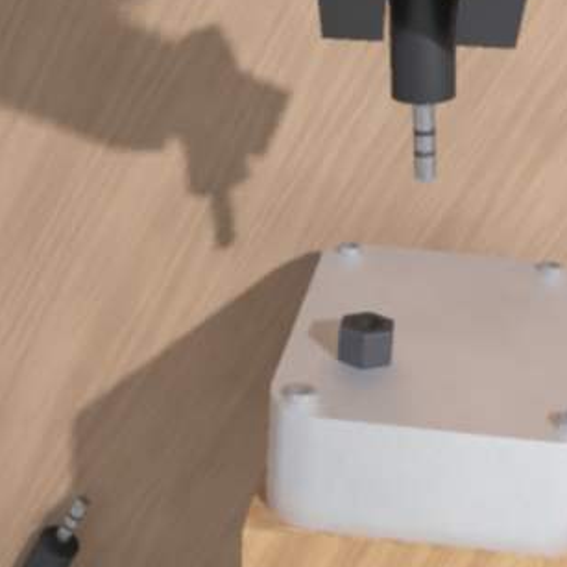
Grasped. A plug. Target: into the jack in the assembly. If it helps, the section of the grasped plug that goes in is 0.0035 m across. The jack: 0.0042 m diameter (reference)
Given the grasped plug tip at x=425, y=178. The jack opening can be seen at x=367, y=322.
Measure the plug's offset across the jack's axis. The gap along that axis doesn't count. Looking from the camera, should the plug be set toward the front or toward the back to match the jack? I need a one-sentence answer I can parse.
It should be set toward the back.
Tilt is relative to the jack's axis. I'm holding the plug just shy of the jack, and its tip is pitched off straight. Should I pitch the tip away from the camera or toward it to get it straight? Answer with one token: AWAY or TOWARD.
TOWARD
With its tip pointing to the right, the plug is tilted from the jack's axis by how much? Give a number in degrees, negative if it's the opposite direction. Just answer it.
5.5
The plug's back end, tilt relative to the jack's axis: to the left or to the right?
Left
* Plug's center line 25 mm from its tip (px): x=422, y=26
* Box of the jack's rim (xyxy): [355, 317, 379, 328]
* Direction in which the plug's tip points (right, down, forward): [0.03, 0.94, 0.34]
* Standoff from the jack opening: 27 mm
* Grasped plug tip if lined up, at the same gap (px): x=377, y=172
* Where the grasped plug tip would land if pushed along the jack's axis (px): x=412, y=330
